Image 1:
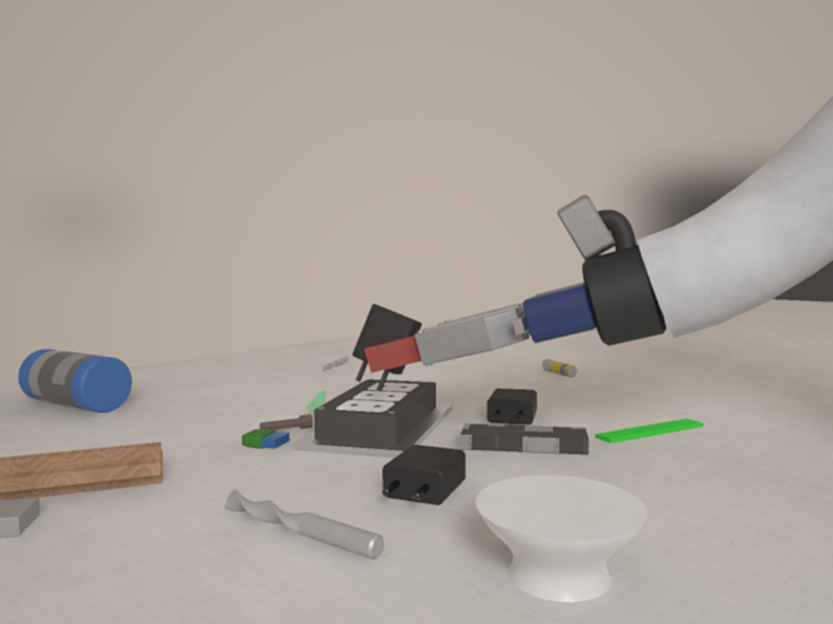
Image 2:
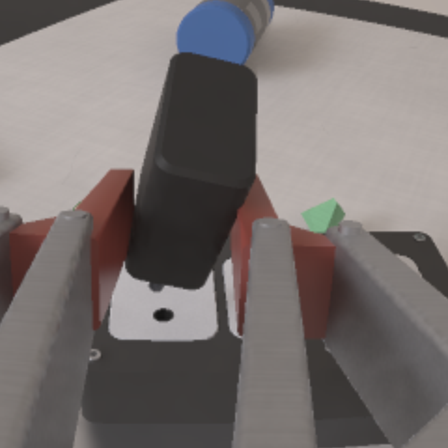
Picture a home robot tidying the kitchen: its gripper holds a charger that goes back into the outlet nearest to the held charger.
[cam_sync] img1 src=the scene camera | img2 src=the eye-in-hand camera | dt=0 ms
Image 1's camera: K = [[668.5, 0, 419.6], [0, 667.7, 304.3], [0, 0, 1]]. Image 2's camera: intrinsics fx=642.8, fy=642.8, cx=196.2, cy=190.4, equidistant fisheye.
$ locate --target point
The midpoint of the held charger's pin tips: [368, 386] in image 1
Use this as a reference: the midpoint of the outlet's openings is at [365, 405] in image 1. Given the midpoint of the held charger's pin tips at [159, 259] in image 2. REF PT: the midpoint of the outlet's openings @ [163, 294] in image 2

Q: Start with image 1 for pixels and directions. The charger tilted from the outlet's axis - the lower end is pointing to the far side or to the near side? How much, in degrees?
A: 4° to the near side

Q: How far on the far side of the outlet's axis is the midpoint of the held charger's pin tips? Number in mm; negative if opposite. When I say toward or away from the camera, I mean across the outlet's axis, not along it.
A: -2

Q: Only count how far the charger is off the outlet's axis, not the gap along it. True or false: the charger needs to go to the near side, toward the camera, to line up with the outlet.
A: False

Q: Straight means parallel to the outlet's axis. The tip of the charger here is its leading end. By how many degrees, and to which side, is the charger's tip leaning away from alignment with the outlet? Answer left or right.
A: 23 degrees, left

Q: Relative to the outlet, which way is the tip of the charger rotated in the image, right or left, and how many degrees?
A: Left, 23 degrees

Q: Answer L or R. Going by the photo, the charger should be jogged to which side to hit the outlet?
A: L

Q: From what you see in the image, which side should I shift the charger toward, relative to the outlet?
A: The left

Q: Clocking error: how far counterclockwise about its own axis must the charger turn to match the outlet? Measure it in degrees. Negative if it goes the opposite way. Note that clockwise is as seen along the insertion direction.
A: +4
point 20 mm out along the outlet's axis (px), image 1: [365, 380]
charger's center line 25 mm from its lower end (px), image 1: [380, 356]
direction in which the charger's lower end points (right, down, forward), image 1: [-0.38, 0.93, -0.01]
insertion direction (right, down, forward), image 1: [0.01, 1.00, 0.09]
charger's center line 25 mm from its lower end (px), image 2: [177, 208]
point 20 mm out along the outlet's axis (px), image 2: [163, 241]
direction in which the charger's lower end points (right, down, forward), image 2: [-0.23, 0.61, 0.75]
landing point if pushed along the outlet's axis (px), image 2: [160, 300]
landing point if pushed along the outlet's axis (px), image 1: [368, 406]

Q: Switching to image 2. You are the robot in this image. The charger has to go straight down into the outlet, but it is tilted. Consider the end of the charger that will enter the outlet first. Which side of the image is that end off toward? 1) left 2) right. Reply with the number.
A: 1
